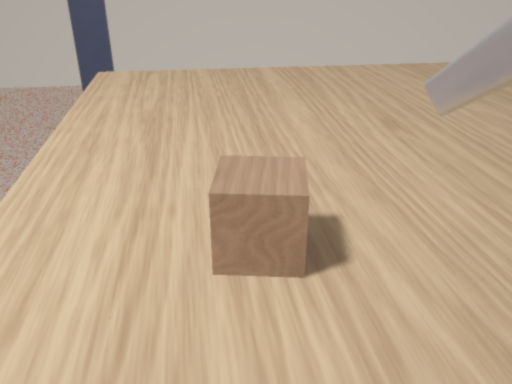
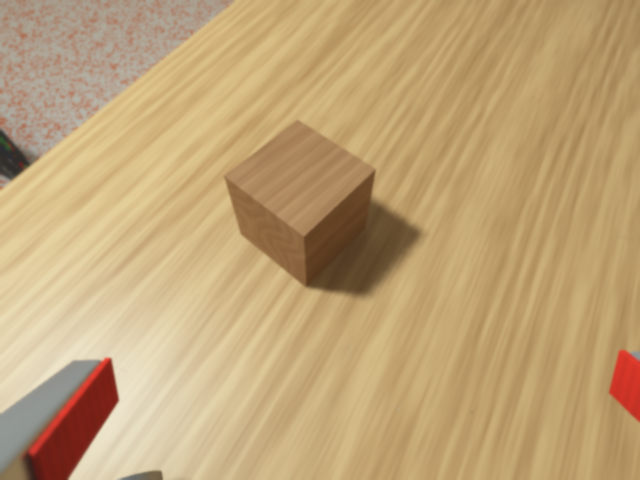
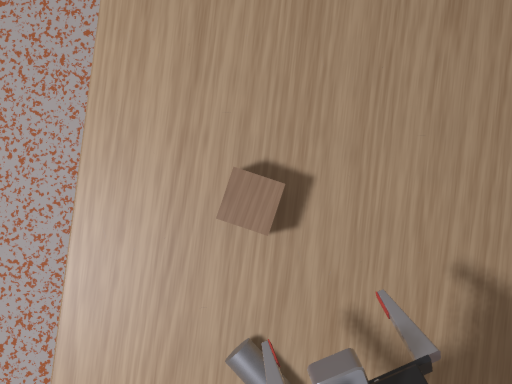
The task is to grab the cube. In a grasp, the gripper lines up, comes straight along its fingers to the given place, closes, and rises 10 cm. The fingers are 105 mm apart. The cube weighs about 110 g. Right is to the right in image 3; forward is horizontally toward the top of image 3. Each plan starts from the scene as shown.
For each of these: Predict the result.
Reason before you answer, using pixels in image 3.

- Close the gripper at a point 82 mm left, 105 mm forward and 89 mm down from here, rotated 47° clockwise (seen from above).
Open fingertips: (190, 185) and (282, 224)
Their height above the table: 48 mm
Way in: clear.
The fingers overlap it by 21 mm from their tips.
Width at the pads: 57 mm
Once gripped, the pads press on it head-on.
Weight: about 110 g
Center of mass: (250, 201)
The pads can hold that.
Answer: It's held firmly, and lifts cleanly.

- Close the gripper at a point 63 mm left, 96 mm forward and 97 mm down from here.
Open fingertips: (209, 232) and (299, 192)
Their height above the table: 39 mm
Way in: clear.
The fingers overlap it by 32 mm from their tips.
They meet a corner or a slope.
That's too steep for friction to hold.
Answer: It slips out as the fingers close.
